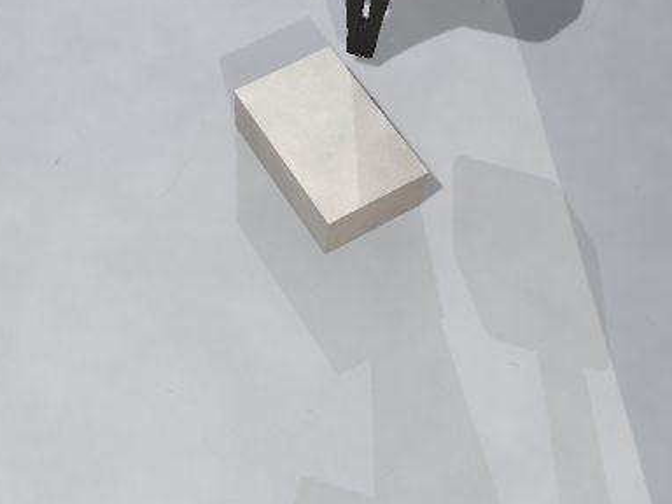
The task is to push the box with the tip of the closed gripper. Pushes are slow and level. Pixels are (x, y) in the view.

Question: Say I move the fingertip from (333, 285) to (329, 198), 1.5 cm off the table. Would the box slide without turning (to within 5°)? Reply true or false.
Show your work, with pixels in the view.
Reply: In the view, it goes mostly up.
The center of mass is at (327, 148).
The push's line passes through the center of mass.
Pushing up, through the center of mass, slides it with almost no turn.
Answer: true
